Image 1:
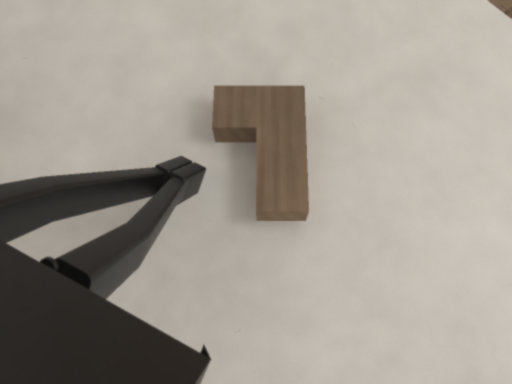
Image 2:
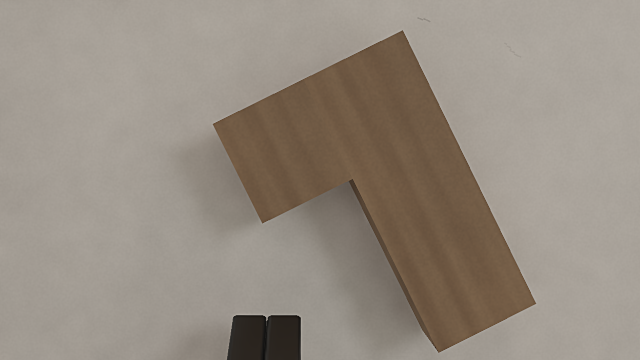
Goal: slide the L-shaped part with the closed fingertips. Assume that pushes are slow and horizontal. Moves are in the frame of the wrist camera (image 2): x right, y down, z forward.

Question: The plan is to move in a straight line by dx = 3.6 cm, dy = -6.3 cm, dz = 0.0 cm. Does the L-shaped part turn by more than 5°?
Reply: Yes.

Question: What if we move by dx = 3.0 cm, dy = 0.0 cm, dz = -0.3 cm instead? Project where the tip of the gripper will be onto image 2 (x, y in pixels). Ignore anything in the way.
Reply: [386, 336]
